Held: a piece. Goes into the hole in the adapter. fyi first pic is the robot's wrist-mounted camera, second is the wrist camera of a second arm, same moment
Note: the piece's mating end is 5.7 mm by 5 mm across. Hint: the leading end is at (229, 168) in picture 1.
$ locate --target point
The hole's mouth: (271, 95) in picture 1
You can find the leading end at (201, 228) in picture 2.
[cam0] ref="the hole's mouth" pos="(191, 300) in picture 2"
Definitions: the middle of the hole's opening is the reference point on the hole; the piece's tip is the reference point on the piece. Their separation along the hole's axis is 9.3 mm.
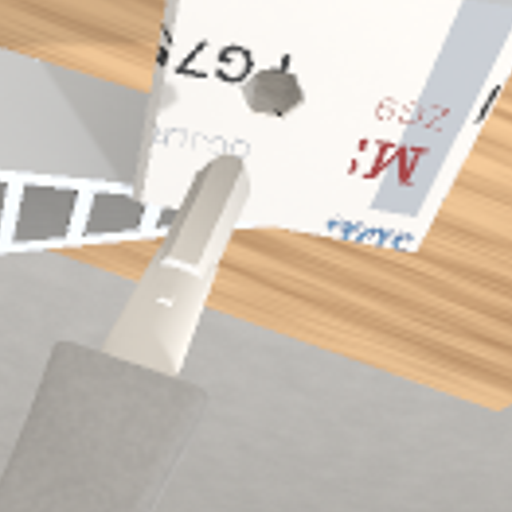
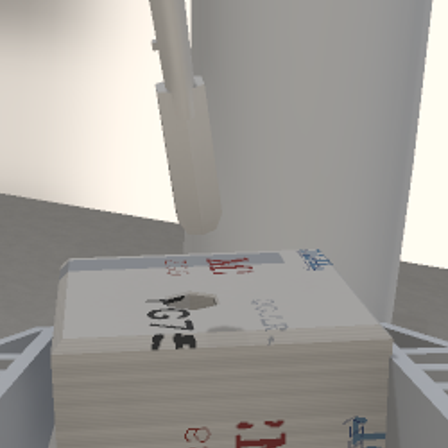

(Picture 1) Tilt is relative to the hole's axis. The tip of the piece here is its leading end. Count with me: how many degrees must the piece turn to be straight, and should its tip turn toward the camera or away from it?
8.9 degrees, toward the camera.
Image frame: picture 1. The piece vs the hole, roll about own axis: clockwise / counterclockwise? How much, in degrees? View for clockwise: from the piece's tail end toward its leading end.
0.0°
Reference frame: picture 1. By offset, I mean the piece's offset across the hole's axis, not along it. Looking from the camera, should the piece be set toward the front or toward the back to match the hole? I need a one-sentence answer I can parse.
It should be set toward the front.
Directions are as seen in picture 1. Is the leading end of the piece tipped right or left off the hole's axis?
Right
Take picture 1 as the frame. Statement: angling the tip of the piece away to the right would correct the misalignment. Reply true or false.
false
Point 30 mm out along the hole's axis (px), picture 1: (222, 338)
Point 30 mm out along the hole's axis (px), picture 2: (188, 37)
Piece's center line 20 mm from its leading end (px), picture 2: (174, 52)
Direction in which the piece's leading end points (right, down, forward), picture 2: [0.14, 0.86, 0.48]
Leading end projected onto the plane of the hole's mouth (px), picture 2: (201, 307)
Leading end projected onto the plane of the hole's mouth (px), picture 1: (244, 97)
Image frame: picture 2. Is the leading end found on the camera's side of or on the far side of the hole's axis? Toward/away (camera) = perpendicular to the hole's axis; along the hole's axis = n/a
Camera's side
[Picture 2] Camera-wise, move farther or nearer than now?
Farther
